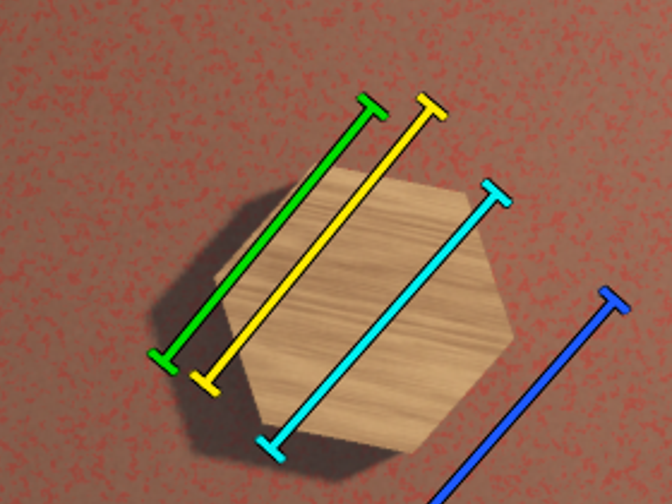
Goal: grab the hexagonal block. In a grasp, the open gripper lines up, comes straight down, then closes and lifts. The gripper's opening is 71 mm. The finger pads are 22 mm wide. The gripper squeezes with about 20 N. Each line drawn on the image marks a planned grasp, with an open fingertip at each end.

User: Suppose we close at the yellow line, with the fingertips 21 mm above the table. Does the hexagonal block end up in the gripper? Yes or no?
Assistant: No
